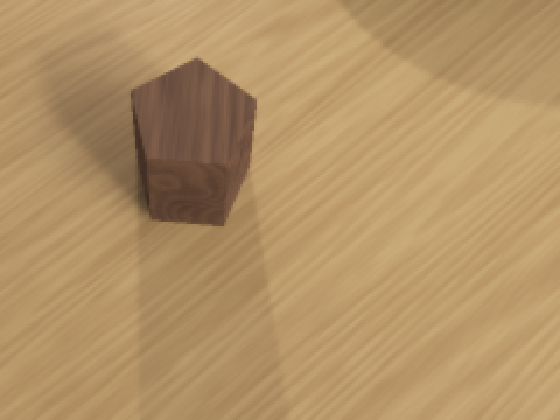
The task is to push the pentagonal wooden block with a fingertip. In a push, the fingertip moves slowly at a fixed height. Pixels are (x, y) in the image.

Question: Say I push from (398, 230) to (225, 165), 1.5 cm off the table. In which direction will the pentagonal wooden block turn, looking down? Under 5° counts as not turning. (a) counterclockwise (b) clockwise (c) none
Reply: c

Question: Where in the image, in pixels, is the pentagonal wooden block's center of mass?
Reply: (191, 147)
